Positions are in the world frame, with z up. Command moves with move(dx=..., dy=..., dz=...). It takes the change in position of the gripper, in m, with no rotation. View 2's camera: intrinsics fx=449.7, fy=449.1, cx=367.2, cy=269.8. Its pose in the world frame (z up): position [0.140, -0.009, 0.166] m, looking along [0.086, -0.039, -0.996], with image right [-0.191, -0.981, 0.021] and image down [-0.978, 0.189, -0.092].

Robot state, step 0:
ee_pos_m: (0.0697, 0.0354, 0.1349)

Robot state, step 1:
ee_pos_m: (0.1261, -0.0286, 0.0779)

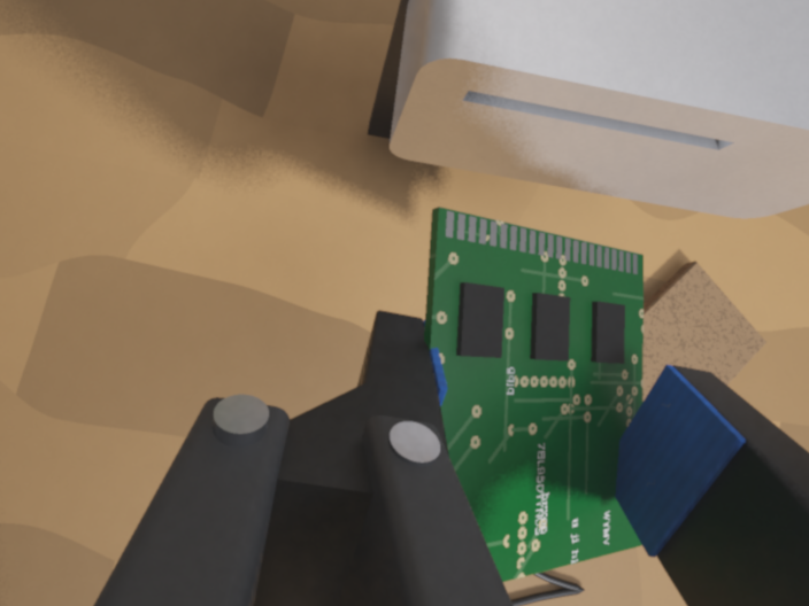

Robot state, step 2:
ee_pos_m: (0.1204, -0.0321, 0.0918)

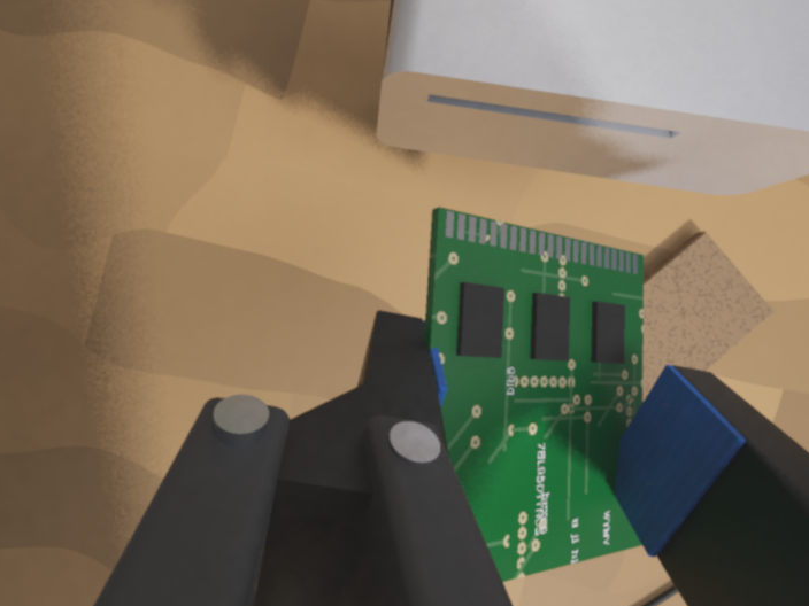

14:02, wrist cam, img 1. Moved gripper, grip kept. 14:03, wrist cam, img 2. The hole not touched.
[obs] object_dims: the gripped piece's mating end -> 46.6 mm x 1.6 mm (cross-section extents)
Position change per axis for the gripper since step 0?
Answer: (0.0507, -0.0675, -0.0431)
